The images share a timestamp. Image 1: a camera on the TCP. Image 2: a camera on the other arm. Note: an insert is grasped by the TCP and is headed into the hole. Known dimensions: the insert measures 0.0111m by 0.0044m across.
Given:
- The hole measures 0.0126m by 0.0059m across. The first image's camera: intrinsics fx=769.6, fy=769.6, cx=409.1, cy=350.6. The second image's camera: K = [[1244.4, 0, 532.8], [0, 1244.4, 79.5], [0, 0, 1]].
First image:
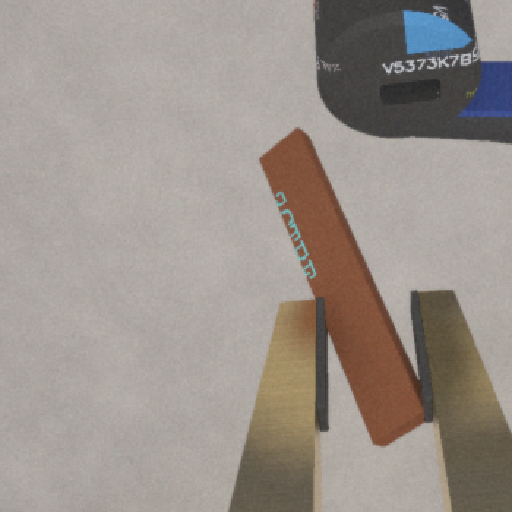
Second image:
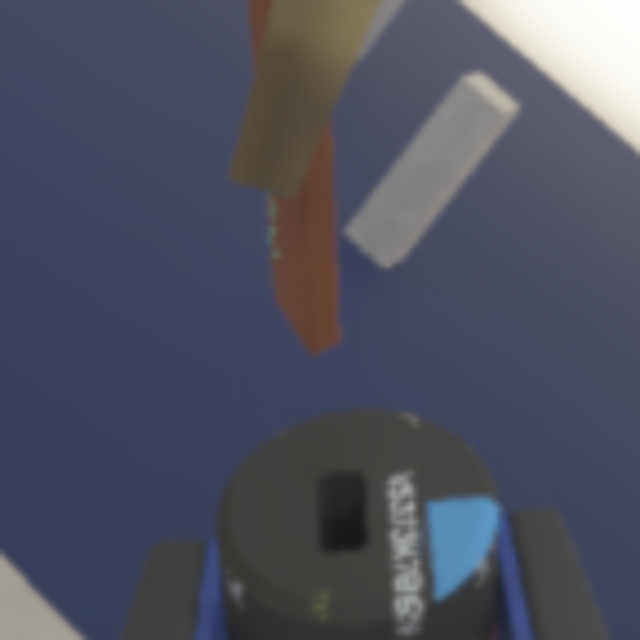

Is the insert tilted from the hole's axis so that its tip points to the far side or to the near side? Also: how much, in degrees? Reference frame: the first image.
far side, 2°
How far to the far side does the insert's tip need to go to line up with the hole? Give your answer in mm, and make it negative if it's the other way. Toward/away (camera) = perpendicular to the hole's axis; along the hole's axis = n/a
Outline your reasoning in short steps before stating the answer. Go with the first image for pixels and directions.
The first image: tip at [284, 147], hole at [410, 92]
The second image: tip at [306, 319], hole at [342, 510]
Let g be the gap along the axis, d the offset away from the first image's camera, and s the offset to the right in the first image
s ≈ -27.1 mm
In the first image it looks 7.5 mm out along the axis: 0.71 g + 0.7 d + 0.08 s = 7.5
In the second image it looks -3.6 mm across the axis (right is positive): -0.99 d - 0.11 s = -3.6
Solving: g = 7.1 mm, d = 6.6 mm
Answer: -6.6
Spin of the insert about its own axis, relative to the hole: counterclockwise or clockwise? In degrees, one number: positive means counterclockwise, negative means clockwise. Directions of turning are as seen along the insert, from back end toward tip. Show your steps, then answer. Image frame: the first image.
Across its tip, its midline runs from [264, 163] to [304, 131]
Matched to the hole, that would run from [258, 156] to [309, 139]
So it's rolled about 27° counterclockwise
Answer: 27
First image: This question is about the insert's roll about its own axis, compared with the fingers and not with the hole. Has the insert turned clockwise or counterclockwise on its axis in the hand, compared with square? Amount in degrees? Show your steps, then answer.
Across its tip, its midline runs from [264, 163] to [304, 131]
Square in the fingers, that would run from [258, 155] to [309, 140]
So it's rolled about 31° counterclockwise
Answer: counterclockwise, 31°
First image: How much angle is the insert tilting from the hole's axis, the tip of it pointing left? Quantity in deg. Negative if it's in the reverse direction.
17
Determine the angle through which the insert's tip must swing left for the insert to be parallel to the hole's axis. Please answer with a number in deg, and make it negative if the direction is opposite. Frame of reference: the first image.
-17
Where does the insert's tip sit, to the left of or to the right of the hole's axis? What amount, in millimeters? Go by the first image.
left, 27.1 mm
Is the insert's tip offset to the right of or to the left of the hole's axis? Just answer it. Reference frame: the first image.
left
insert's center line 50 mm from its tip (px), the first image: [366, 342]
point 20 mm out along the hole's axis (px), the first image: [419, 168]
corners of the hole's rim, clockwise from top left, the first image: [379, 85], [440, 78], [441, 99], [381, 106]
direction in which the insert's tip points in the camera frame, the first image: [-0.37, -0.82, 0.44]
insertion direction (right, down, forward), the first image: [-0.09, -0.89, 0.45]
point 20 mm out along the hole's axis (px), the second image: [336, 379]
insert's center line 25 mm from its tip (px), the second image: [299, 197]
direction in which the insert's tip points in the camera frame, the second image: [-0.09, 0.72, 0.69]
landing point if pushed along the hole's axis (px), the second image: [309, 361]
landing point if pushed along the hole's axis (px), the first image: [283, 121]
